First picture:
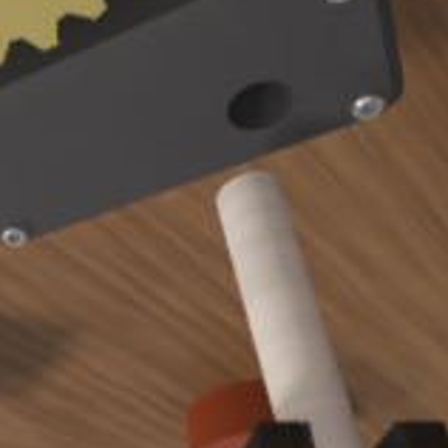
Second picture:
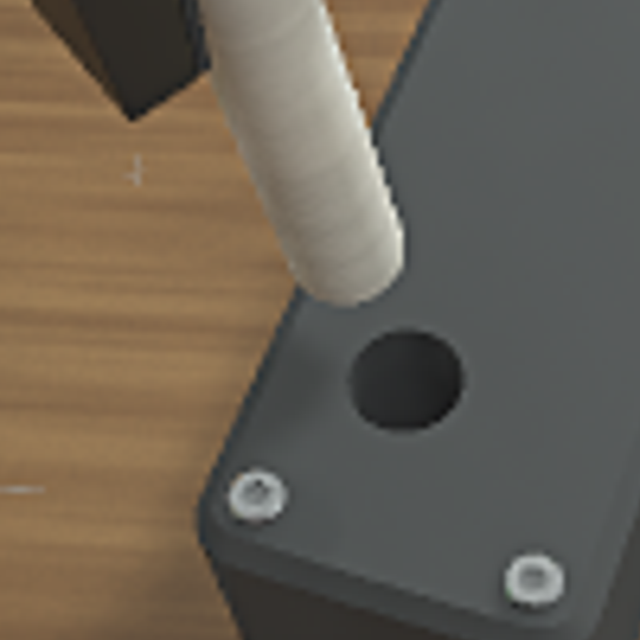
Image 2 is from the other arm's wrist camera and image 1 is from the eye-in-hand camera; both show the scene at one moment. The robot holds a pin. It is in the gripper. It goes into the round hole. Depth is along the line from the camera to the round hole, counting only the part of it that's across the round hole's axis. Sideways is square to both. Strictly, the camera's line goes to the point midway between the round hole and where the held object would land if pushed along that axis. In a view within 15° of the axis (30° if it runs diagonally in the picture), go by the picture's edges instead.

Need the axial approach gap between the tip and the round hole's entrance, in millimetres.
10.7
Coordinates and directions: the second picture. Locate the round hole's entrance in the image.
(405, 380)
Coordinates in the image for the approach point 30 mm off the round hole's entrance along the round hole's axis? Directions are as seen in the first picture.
(290, 265)
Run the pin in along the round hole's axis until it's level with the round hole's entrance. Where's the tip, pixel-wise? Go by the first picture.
(238, 142)
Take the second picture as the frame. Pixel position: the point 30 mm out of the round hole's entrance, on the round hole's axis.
(363, 188)
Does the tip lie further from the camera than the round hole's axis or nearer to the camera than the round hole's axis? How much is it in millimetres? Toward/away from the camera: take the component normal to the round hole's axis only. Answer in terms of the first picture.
6.3 mm further
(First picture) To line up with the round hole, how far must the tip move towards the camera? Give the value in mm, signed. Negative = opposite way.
6.3
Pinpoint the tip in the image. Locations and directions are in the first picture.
(247, 194)
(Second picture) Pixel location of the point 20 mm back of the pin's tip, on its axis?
(299, 129)
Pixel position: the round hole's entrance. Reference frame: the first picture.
(259, 106)
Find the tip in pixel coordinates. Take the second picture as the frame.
(346, 251)
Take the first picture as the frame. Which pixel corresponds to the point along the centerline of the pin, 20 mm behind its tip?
(278, 298)
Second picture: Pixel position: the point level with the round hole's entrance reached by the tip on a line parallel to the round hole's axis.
(361, 315)
